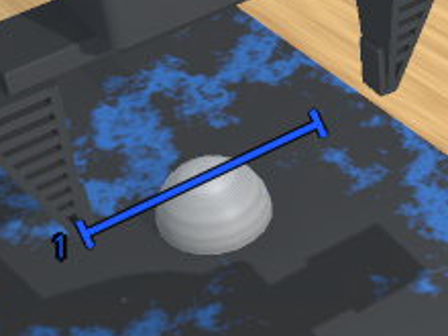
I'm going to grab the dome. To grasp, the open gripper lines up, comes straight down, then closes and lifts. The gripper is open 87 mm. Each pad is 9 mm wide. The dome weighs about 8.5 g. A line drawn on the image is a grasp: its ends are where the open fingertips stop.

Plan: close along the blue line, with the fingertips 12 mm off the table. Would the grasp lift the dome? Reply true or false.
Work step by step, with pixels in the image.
Open fingertips: (84, 234) and (318, 123)
Way in: clear.
The fingers overlap it by 7 mm from their tips.
They meet a corner or a slope.
That's too steep for friction to hold.
Answer: false
